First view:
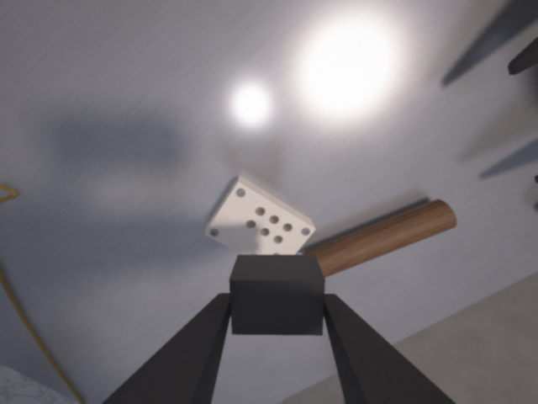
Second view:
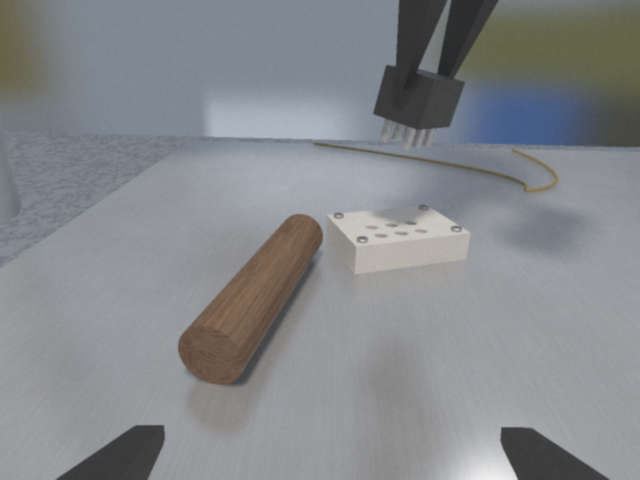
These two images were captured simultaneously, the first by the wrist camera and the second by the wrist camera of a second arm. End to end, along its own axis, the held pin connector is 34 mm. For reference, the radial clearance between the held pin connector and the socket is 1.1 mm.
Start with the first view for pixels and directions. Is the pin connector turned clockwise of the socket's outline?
No.

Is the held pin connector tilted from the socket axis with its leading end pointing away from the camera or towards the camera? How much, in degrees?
11° away

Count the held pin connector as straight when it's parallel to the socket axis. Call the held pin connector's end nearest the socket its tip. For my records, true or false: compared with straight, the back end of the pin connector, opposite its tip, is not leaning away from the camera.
True
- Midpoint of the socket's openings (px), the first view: [269, 226]
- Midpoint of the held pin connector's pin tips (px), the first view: [276, 267]
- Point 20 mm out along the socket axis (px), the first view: [271, 241]
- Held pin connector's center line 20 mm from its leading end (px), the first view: [276, 288]
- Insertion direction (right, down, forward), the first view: [-0.07, -0.38, 0.92]
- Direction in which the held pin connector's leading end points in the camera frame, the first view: [0.02, -0.21, 0.98]
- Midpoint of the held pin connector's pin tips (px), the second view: [405, 143]
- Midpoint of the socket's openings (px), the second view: [396, 228]
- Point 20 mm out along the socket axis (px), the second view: [399, 193]
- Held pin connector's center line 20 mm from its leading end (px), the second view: [418, 103]
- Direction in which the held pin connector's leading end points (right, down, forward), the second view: [-0.21, 0.87, 0.45]
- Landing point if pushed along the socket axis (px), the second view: [397, 229]
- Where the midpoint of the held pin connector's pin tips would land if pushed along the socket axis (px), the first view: [270, 225]
